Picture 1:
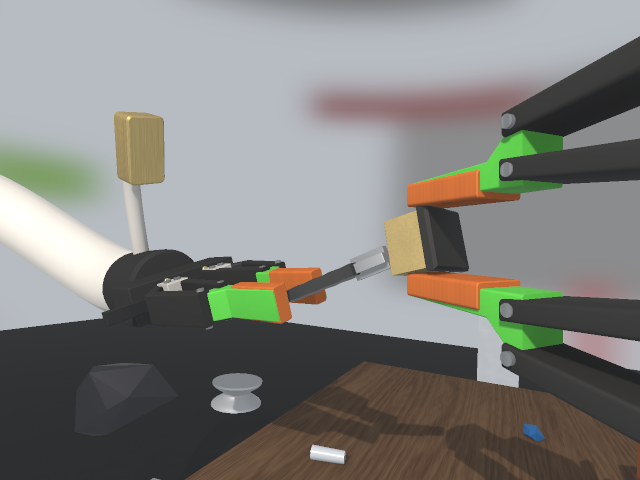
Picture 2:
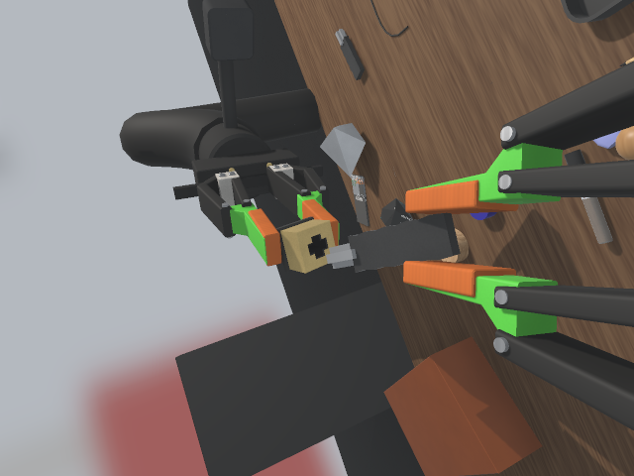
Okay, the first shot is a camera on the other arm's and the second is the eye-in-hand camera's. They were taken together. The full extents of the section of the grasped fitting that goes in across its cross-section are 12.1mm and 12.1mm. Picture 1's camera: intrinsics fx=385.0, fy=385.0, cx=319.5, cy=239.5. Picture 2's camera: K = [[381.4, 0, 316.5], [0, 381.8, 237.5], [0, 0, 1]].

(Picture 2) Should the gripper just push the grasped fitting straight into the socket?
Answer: No. Swing the grasped fitting's back end 15° toward the bottom of the picture and 3° nearer to the camera, pivoting on its tip. Turn it 11° anticlockwise, as seen from its back end. Shift the grasped fitting 5.0 mm toward the top of the picture and 2.3 mm nearer to the camera. Then slide it straight in.
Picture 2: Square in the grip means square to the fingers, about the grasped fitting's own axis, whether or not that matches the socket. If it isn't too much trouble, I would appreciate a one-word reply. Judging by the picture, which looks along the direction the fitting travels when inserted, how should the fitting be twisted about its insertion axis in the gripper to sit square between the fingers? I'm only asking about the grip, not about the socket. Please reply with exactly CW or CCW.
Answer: CW
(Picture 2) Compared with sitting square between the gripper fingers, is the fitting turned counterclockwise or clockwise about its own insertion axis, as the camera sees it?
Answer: Counterclockwise
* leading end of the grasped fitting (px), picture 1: [388, 256]
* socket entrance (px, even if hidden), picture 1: [403, 250]
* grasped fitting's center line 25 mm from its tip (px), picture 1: [348, 272]
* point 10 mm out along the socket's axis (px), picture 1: [387, 254]
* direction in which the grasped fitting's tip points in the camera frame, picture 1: [0.77, -0.37, -0.52]
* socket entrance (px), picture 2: [318, 246]
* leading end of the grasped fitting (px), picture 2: [334, 257]
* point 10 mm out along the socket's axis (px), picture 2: [328, 247]
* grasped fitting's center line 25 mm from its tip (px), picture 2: [366, 251]
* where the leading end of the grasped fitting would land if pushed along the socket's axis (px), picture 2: [320, 255]
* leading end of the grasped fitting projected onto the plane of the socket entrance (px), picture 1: [410, 250]
